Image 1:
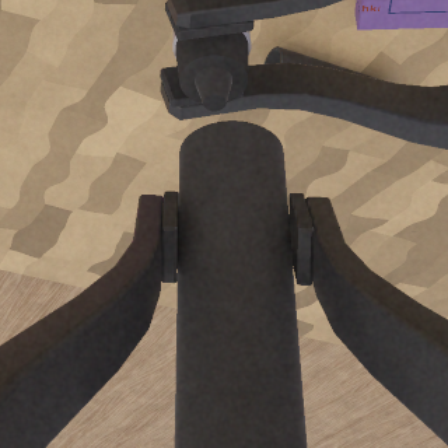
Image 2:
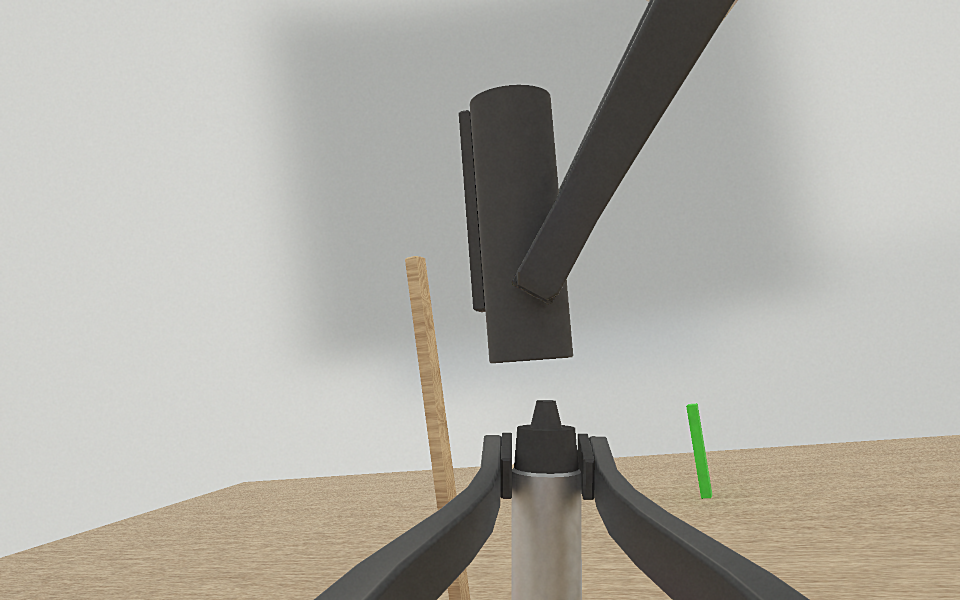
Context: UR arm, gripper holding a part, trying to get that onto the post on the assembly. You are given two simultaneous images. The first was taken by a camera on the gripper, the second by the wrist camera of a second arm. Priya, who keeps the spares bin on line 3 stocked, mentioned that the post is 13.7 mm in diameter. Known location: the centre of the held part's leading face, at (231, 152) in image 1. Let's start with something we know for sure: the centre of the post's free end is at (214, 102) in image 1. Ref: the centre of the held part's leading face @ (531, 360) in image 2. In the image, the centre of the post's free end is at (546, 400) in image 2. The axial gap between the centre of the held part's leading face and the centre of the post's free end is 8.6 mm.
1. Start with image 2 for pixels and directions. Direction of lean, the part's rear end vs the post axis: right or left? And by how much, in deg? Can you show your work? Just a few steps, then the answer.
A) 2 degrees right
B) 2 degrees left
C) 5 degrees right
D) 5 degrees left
Leading end at (531, 360)
50 mm back along its center line: (512, 130)
If it were straight, that would be at (531, 128)
The difference has a component of 18.8 px left
At about 4.63 px/mm, that's 18.8 / 4.63 = 4.1 mm
Its rear end leans asin(4.1 / 50) = 5° that way, so its leading end points right
Answer: D

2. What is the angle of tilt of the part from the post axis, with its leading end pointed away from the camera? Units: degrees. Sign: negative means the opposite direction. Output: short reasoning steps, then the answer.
Leading end at (531, 360)
50 mm back along its center line: (512, 130)
If it were straight, that would be at (531, 128)
The difference has a component of 1.0 px farther from the camera
At about 1.49 px/mm, that's 1.0 / 1.49 = 0.7 mm
Its rear end leans asin(0.7 / 50) = 1° that way, so its leading end points closer to the camera
Answer: -1
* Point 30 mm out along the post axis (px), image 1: (221, 243)
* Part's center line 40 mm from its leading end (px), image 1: (238, 379)
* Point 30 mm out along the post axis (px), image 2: (545, 261)
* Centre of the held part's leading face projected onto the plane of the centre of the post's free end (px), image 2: (531, 401)
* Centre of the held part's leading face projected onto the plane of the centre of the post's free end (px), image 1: (229, 116)
